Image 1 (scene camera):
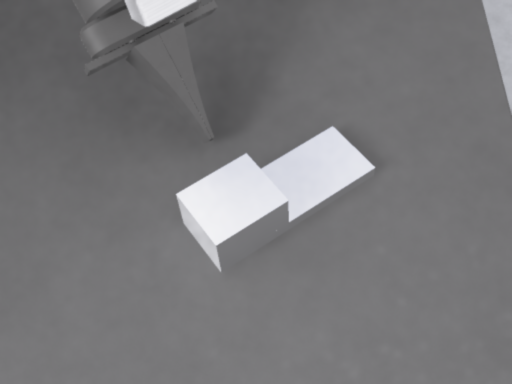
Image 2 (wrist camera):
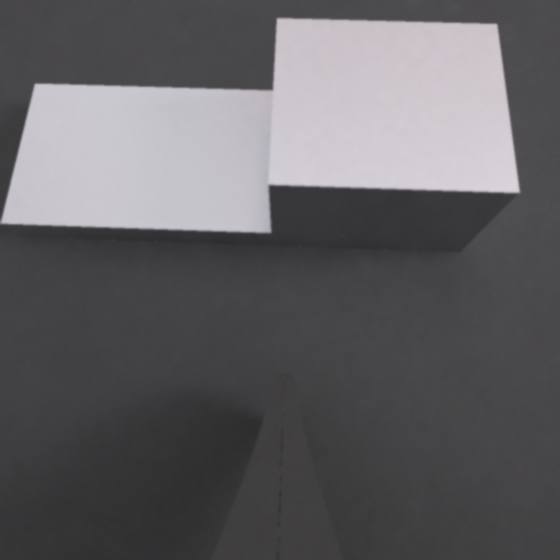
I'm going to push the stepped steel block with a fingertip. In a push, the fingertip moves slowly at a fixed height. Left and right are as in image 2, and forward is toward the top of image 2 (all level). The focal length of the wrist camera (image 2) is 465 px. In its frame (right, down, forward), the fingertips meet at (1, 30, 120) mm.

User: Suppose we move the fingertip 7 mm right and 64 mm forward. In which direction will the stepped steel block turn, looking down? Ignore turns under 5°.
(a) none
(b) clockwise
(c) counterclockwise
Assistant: a

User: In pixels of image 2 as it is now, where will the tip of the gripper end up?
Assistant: (305, 177)

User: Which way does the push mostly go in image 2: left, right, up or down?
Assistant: up

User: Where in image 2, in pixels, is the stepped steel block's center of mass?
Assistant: (311, 149)
